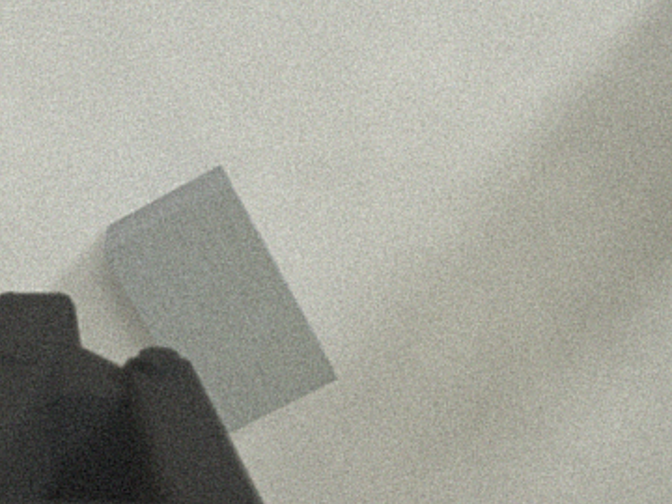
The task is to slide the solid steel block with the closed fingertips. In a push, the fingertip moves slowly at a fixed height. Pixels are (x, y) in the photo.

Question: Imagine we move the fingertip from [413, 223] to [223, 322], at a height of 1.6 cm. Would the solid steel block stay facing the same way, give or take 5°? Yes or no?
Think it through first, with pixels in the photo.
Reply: In the photo, it goes mostly left.
The center of mass is at [217, 299].
The push's line passes below the center of mass.
Pushing left, below the center of mass, turns it clockwise.
Answer: No
